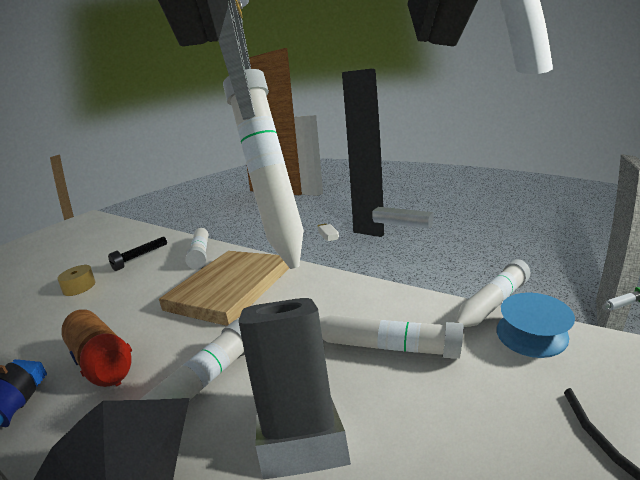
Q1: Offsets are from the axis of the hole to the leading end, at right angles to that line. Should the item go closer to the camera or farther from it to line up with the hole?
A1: Closer

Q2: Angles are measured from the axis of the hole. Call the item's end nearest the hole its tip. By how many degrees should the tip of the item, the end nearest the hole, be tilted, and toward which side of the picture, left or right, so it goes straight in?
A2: 8° to the left

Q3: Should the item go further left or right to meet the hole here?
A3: left

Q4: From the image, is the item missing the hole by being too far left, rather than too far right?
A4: No

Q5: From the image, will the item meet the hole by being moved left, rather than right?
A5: Yes
